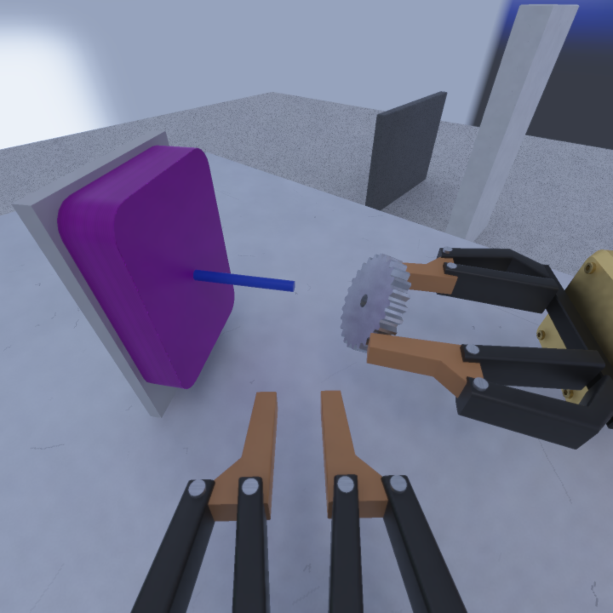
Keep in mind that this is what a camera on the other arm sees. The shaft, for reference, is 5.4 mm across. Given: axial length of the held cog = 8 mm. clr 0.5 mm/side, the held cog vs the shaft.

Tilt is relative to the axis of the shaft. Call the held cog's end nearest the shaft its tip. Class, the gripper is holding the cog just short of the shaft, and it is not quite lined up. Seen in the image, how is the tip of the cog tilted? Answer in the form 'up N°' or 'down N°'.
up 11°
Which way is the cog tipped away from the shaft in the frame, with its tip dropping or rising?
rising
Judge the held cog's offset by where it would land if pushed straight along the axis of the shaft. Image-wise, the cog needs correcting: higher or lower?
Higher
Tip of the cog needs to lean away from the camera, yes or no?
Yes
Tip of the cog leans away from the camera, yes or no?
No
